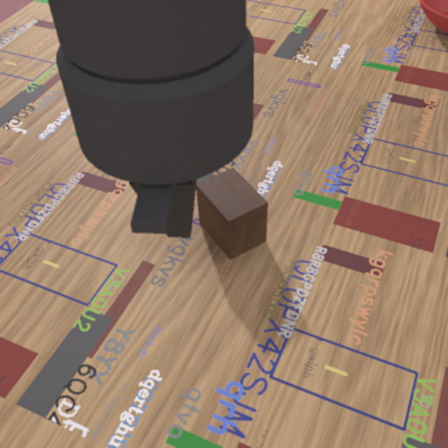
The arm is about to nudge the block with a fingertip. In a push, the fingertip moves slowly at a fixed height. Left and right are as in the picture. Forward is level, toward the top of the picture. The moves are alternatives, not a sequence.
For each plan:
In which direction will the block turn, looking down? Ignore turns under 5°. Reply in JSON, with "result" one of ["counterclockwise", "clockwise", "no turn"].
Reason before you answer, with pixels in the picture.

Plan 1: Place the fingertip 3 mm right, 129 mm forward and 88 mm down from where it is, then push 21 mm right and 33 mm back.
Center of mass: (231, 213)
Path: (202, 185) to (228, 213)
The line of the push goes through the center of mass.
That leaves almost no lever to turn it.
Answer: {"result": "no turn"}

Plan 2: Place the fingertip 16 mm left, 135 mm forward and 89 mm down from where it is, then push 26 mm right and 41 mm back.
Center of mass: (231, 213)
Path: (180, 182) to (211, 217)
Looking along the push, its line passes 12 mm right of the center of mass.
Pushing on the right turns it counterclockwise.
Answer: {"result": "counterclockwise"}

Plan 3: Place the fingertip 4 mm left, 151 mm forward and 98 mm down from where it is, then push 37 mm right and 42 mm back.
Center of mass: (231, 213)
Path: (196, 176) to (241, 211)
Looking along the push, its line passes 16 mm left of the center of mass.
Pushing on the left turns it clockwise.
Answer: {"result": "clockwise"}

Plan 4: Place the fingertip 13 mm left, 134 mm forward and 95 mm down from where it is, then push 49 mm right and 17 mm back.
Center of mass: (231, 213)
Path: (183, 188) to (243, 202)
Looking along the push, its line passes 26 mm left of the center of mass.
Pushing on the left turns it clockwise.
Answer: {"result": "clockwise"}

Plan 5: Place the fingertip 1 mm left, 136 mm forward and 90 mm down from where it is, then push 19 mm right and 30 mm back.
Center of mass: (231, 213)
Path: (197, 181) to (221, 207)
The line of the push goes through the center of mass.
That leaves almost no lever to turn it.
Answer: {"result": "no turn"}
